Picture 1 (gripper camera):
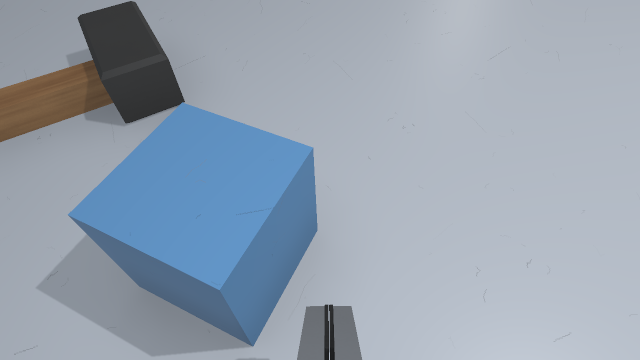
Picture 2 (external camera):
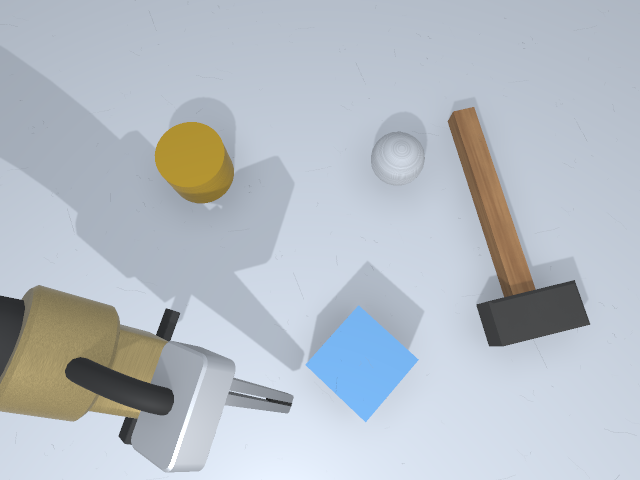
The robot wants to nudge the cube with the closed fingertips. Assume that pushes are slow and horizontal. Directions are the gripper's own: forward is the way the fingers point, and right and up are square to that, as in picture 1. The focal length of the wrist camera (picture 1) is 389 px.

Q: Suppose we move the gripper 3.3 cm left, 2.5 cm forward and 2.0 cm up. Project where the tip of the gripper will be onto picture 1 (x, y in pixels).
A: (240, 229)

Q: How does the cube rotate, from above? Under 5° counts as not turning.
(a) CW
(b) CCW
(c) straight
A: c

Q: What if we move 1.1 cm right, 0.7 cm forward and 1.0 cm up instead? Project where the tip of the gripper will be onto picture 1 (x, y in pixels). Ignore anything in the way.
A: (360, 273)

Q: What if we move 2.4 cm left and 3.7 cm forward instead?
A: (270, 264)

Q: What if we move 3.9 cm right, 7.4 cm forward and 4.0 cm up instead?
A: (407, 153)
